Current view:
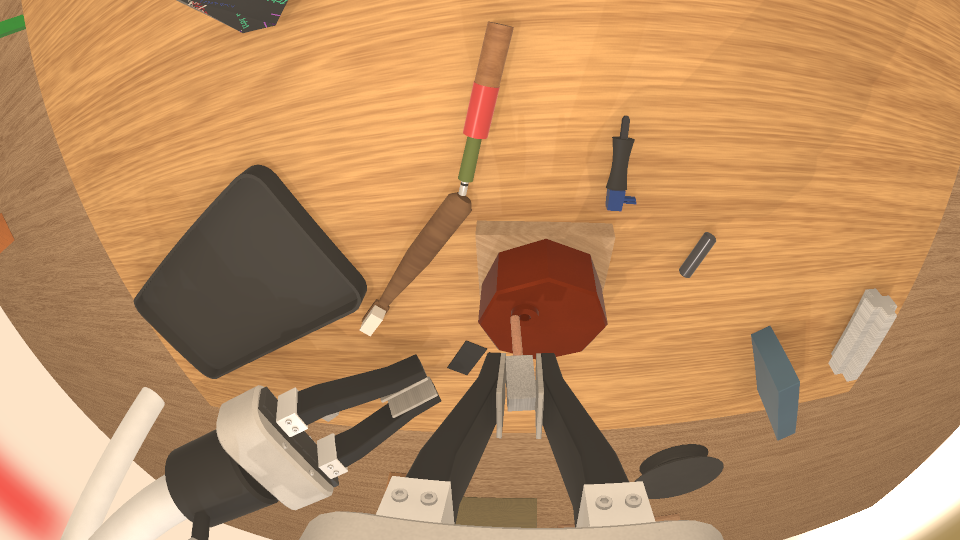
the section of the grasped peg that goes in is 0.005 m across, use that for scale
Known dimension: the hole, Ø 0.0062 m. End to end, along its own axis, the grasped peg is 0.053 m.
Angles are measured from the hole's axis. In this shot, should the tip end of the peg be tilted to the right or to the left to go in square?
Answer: It should be tilted to the right.

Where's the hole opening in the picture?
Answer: x=524, y=318

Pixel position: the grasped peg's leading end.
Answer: x=514, y=317

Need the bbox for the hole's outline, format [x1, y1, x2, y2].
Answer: [519, 314, 530, 321]

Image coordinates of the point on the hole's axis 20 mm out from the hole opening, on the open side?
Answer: x=524, y=348

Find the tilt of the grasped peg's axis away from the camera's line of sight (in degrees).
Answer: 50

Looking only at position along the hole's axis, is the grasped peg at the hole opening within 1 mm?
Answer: yes

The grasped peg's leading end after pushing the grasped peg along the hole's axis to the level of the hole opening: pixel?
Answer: x=514, y=316

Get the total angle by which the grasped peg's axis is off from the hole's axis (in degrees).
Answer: 5
